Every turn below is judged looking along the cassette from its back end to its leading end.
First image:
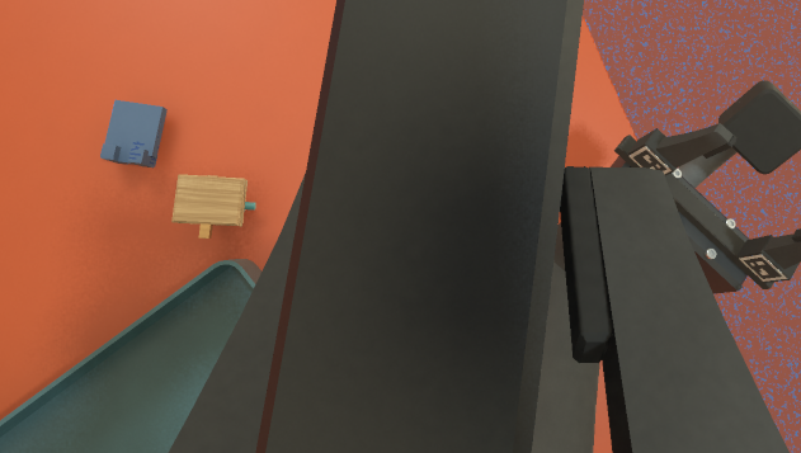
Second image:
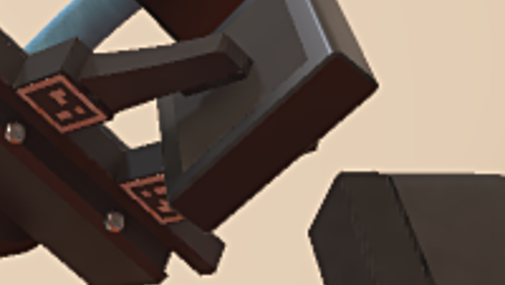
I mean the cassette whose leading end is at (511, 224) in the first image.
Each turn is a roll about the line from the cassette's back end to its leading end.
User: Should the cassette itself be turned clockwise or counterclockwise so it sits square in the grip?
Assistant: Counterclockwise
